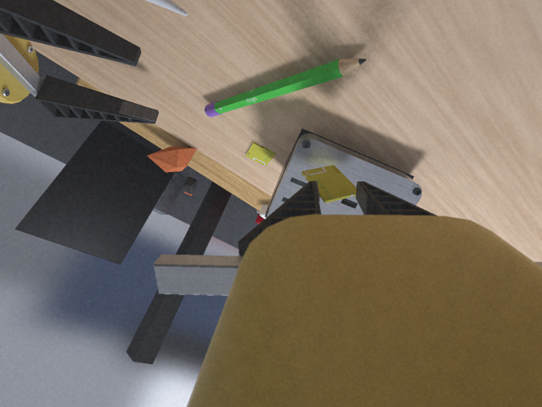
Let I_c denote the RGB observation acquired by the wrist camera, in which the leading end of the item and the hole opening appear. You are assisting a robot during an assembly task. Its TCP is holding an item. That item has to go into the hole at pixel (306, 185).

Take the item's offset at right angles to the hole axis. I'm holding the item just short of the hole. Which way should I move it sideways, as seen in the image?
Left.
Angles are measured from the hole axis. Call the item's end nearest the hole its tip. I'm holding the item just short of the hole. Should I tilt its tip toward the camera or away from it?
Away from the camera.
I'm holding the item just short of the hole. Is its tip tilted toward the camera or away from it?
Toward the camera.
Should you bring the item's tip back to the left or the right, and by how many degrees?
The right, 23°
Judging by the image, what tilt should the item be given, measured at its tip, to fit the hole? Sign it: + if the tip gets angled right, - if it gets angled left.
23°
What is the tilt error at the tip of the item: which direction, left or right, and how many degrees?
Left, 23°
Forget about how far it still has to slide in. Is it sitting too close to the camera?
Yes
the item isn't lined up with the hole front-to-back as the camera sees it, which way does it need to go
back, away from the camera
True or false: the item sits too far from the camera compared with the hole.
False
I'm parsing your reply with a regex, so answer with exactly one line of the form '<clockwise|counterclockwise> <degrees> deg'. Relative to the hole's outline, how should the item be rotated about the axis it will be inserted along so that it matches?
clockwise 23 deg
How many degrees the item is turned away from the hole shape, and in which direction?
23° counterclockwise
